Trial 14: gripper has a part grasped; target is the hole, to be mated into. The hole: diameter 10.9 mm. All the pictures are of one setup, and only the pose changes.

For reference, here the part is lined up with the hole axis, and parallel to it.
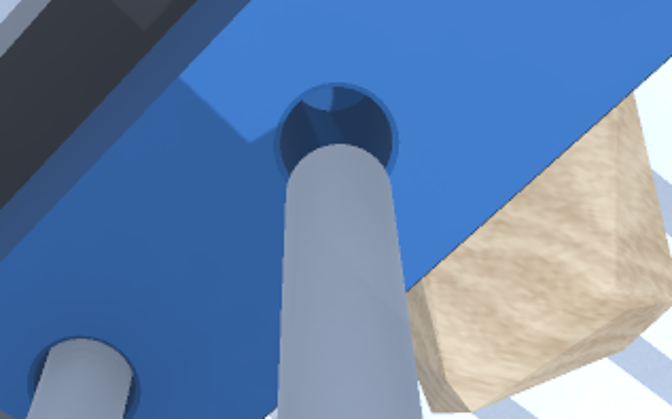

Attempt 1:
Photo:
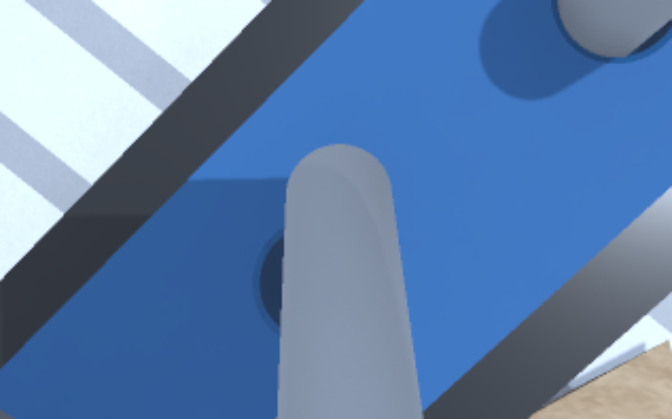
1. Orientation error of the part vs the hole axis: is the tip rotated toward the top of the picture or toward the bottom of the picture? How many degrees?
up, 18 degrees
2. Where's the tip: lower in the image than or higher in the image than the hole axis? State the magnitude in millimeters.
higher, 8.2 mm
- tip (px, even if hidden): [338, 194]
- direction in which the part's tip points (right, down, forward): [0.04, -0.53, 0.85]

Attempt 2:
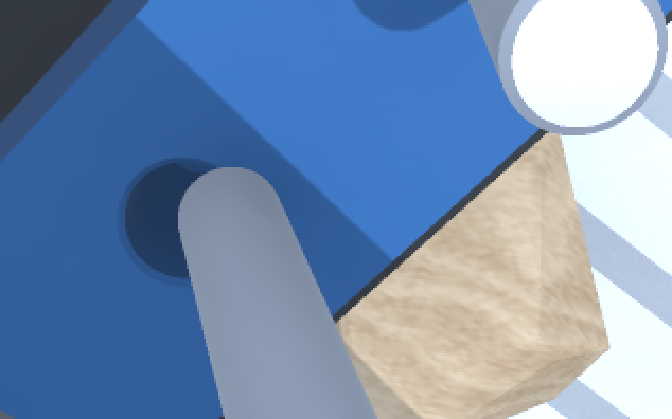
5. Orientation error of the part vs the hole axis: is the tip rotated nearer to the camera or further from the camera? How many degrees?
further, 3 degrees
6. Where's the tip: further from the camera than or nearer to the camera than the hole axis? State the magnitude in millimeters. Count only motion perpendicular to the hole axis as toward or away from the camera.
nearer, 1.7 mm
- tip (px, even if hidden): [229, 216]
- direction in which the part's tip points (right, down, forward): [-0.10, -0.50, 0.86]

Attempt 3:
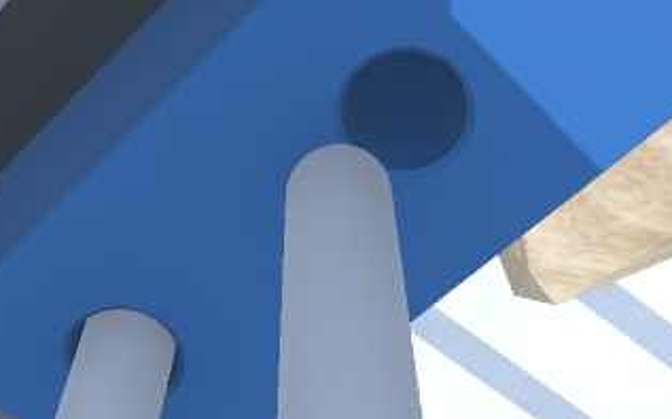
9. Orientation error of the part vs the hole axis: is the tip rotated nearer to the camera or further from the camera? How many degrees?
further, 9 degrees
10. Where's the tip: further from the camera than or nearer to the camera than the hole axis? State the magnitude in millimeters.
further, 7.3 mm
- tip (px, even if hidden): [338, 194]
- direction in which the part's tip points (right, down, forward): [0.04, -0.53, 0.85]

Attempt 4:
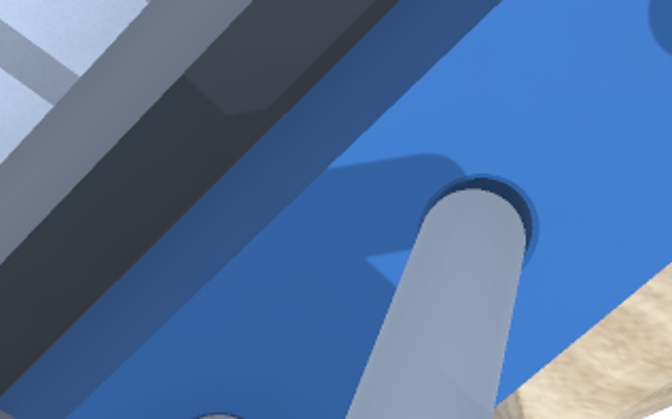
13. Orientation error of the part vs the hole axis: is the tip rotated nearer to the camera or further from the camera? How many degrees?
further, 6 degrees
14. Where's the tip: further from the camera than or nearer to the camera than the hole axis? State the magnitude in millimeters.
nearer, 5.6 mm
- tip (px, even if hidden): [472, 239]
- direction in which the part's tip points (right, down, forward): [0.22, -0.48, 0.85]

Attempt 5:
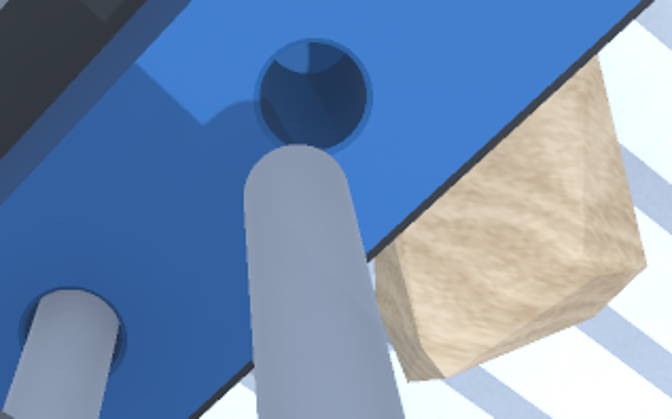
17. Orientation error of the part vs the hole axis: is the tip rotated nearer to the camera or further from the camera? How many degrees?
0 degrees
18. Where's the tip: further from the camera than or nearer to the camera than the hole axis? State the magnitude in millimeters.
further, 1.8 mm
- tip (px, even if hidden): [295, 194]
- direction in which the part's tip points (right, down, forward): [-0.02, -0.53, 0.85]

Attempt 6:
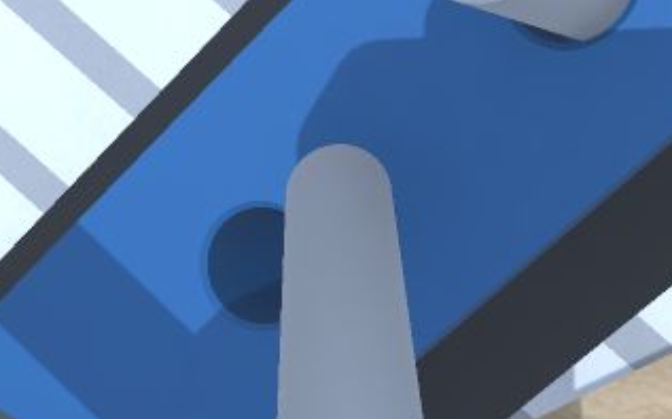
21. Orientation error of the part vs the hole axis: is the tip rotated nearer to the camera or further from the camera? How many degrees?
further, 11 degrees
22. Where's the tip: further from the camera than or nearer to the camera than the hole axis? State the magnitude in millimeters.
nearer, 10.0 mm
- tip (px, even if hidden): [338, 194]
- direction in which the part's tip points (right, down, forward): [0.04, -0.53, 0.85]

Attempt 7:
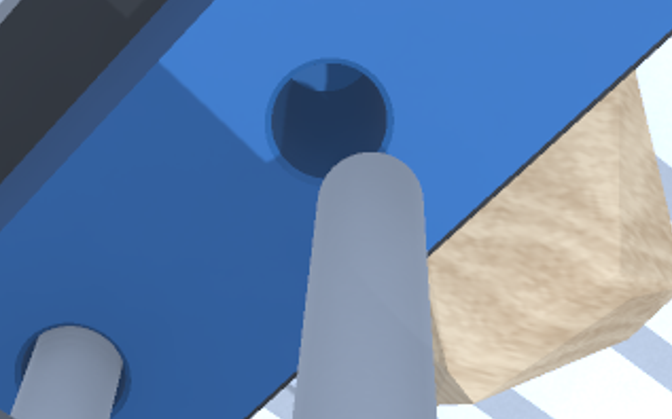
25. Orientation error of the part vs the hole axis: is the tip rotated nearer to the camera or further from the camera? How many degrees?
further, 1 degree
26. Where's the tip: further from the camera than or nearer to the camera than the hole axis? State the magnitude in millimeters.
further, 4.1 mm
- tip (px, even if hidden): [370, 201]
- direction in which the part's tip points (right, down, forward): [0.08, -0.52, 0.85]
